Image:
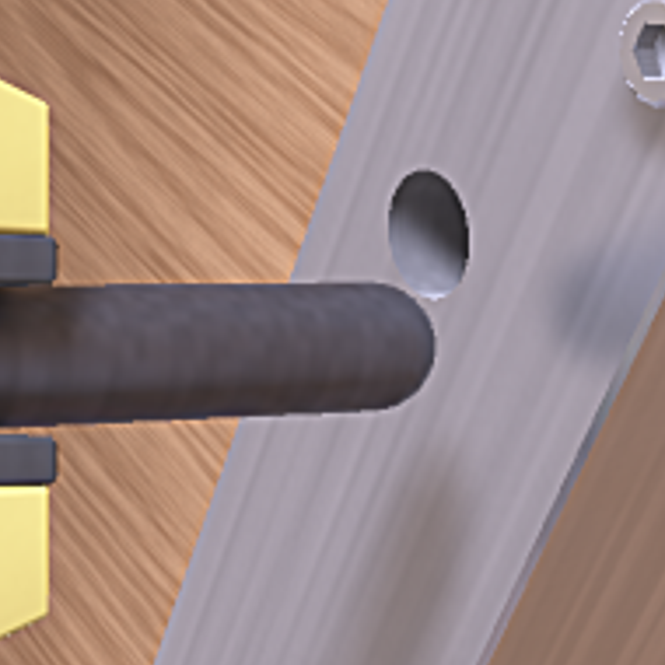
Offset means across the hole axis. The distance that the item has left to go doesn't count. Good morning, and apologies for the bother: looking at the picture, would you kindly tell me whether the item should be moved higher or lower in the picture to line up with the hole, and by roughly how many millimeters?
Higher, by 6 mm

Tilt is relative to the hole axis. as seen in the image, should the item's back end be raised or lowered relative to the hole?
it should be lowered.

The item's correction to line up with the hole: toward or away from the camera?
Away

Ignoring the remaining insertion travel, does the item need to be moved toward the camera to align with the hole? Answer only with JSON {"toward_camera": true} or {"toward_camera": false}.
{"toward_camera": false}
